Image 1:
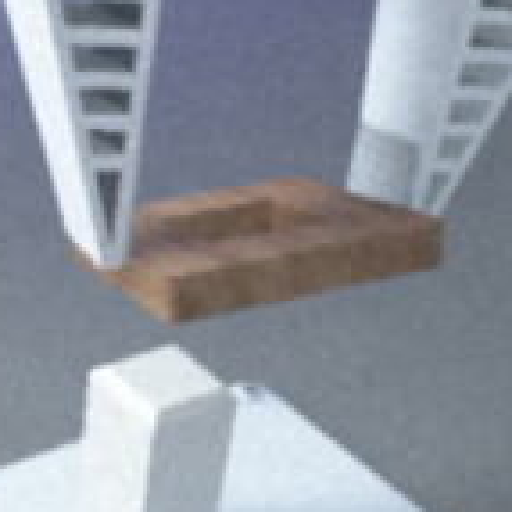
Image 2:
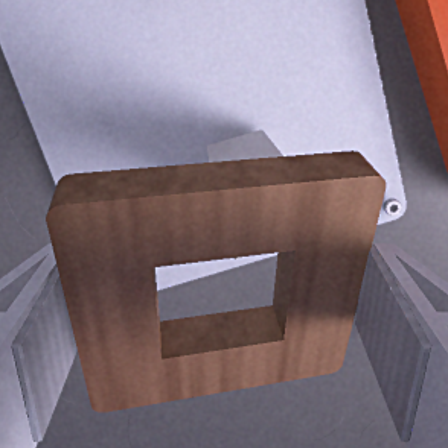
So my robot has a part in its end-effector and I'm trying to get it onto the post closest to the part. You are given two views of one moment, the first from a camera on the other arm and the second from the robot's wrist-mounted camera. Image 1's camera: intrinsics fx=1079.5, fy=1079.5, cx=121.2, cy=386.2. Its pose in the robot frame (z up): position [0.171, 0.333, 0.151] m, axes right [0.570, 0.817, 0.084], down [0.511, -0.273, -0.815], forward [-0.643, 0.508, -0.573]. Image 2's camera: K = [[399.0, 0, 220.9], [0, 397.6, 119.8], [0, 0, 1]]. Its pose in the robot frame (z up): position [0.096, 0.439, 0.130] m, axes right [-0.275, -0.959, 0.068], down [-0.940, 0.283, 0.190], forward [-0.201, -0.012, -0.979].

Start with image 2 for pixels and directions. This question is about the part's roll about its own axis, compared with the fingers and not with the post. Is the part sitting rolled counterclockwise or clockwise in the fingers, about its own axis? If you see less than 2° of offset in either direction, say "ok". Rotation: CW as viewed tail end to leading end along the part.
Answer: ok

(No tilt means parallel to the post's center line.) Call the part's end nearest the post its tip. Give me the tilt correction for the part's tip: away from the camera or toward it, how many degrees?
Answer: Away from the camera, 17°

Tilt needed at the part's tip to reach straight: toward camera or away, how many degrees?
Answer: Away, 17°

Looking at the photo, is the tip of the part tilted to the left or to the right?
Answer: To the left.

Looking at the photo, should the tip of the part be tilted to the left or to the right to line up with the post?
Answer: To the right.

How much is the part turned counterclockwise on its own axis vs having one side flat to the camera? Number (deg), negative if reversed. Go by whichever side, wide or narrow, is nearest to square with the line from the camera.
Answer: -9

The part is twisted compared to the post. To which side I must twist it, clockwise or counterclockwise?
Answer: Counterclockwise

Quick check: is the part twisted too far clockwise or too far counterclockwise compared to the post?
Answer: clockwise
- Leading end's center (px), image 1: (245, 261)
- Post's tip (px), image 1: (165, 376)
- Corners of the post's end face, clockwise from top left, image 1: (106, 366), (173, 344), (224, 386), (156, 410)
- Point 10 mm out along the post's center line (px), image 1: (171, 327)
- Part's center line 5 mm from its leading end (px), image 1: (243, 231)
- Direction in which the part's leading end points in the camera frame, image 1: [0.10, 0.92, 0.37]
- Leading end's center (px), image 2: (217, 272)
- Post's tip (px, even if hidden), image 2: (263, 217)
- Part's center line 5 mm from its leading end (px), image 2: (222, 296)
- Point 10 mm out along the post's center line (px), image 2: (272, 238)
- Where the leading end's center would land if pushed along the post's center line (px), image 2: (212, 219)
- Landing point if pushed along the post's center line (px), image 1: (226, 368)

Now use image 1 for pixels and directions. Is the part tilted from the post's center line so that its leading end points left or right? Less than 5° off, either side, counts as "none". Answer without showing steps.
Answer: Right

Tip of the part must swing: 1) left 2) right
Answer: 1
